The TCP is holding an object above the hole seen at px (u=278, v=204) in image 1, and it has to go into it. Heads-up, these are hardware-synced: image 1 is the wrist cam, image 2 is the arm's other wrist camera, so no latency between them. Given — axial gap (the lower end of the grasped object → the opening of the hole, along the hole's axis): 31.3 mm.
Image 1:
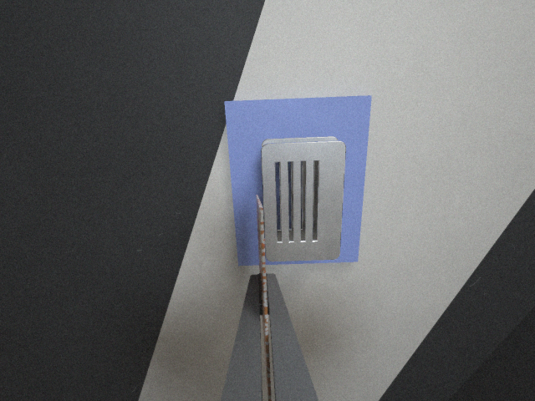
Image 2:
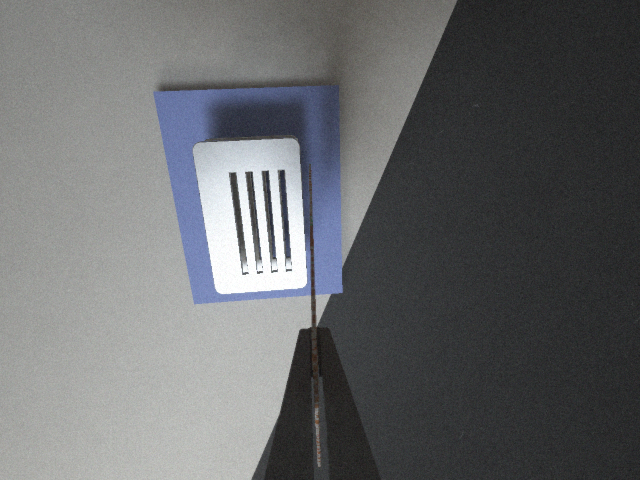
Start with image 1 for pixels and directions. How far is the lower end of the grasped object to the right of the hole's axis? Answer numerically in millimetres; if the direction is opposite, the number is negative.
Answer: -12.5
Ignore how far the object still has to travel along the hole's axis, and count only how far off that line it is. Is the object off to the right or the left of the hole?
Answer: It's off to the left.
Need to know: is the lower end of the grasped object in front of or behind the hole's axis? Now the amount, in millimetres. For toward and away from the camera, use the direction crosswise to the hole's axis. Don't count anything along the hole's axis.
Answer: behind, 10.6 mm
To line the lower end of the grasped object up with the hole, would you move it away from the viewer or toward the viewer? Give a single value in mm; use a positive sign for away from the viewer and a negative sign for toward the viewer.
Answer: -10.6
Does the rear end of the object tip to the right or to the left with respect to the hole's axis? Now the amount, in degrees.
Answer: right, 3°
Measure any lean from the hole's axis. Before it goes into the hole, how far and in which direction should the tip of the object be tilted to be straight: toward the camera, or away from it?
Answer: 17° toward the camera
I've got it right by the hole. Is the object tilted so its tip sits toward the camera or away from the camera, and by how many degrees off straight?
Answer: Tip away from the camera, 17°
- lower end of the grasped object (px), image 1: (258, 242)
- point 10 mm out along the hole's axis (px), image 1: (279, 210)
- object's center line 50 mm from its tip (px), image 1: (261, 268)
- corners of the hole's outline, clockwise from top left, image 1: (275, 162), (280, 162), (281, 242), (277, 242)
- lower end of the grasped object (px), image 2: (312, 220)
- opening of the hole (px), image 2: (285, 223)
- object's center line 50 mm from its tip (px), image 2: (314, 308)
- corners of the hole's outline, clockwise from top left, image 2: (278, 170), (284, 170), (291, 270), (286, 271)
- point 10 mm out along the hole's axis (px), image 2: (285, 229)
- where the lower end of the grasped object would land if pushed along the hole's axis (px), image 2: (308, 203)
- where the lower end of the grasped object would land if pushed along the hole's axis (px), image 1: (260, 219)
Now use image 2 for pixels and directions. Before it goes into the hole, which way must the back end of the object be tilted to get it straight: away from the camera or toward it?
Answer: The back end must be tilted 17° toward the camera.
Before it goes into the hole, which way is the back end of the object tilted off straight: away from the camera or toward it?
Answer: The back end is tilted 17° away from the camera.
